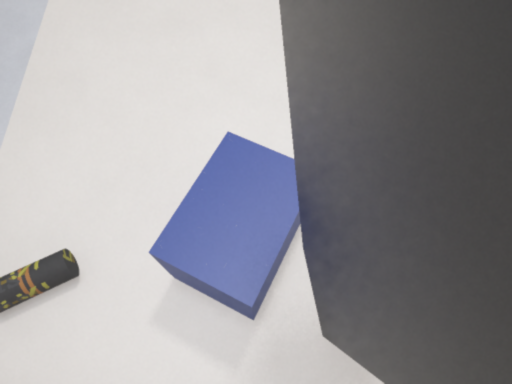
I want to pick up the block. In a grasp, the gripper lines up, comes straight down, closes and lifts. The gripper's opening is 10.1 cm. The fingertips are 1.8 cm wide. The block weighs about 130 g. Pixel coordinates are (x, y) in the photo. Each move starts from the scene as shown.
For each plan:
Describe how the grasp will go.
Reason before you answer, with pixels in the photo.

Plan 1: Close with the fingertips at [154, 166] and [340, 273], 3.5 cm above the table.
Way in: clear.
The fingers overlap it by 1.2 cm from their tips.
Width at the pads: 4.7 cm
Once gripped, the pads press on it about 5° from head-on.
Weight: about 130 g
Center of mass: [241, 227], 0.2 cm horizontally from the middle of where it's gripped
The pads can hold that.
Answer: It's held firmly, and lifts cleanly.

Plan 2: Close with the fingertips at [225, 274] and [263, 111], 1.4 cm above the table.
Way in: a finger hits the block at [238, 263].
Answer: A finger hits the block on the way in.

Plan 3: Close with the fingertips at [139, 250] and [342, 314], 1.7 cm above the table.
Way in: clear.
The fingers overlap it by 3.0 cm from their tips.
Width at the pads: 4.7 cm
Once gripped, the pads press on it head-on.
Weight: about 130 g
Center of mass: [241, 227], 2.6 cm horizontally from the middle of where it's gripped
The pads can hold that.
Answer: It's held firmly, and lifts cleanly.

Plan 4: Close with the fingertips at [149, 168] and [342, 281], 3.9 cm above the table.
Way in: clear.
The fingers overlap it by 0.8 cm from their tips.
Width at the pads: 4.7 cm
Once gripped, the pads press on it about 5° from head-on.
Weight: about 130 g
Center of mass: [241, 227], 0.2 cm horizontally from the middle of where it's gripped
The pads can hold that.
Answer: It's held firmly, and lifts cleanly.

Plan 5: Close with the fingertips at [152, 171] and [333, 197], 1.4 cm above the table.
Way in: clear.
The fingers overlap it by 3.3 cm from their tips.
Width at the pads: 4.8 cm
Once gripped, the pads press on it about 5° from head-on.
Weight: about 130 g
Center of mass: [241, 227], 2.9 cm horizontally from the middle of where it's gripped
The pads can hold that.
Answer: It's held firmly, and lifts cleanly.
